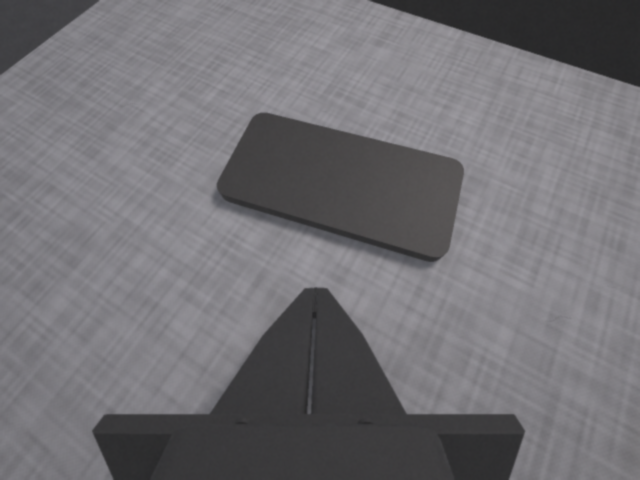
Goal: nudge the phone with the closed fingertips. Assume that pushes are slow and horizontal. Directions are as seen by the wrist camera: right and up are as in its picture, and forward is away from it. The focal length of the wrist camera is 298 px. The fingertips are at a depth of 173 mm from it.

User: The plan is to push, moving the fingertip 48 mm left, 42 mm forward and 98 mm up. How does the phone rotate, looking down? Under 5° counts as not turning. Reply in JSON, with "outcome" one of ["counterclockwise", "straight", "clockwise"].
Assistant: {"outcome": "clockwise"}

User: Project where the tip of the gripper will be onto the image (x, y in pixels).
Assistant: [250, 143]

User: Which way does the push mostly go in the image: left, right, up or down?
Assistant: up

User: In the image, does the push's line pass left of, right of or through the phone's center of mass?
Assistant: Left of it
